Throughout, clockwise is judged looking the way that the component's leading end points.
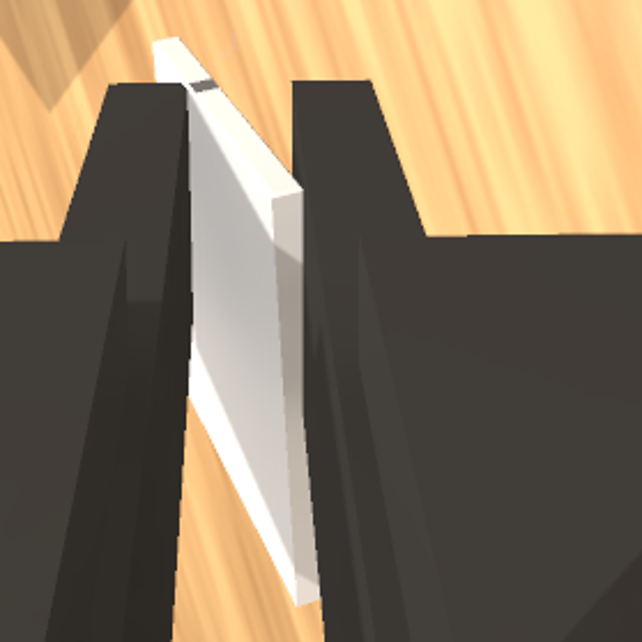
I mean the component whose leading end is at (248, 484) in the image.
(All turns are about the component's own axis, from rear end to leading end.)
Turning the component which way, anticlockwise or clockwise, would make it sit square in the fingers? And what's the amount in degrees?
clockwise, 20°

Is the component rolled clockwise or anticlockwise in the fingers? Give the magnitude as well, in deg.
anticlockwise, 20°
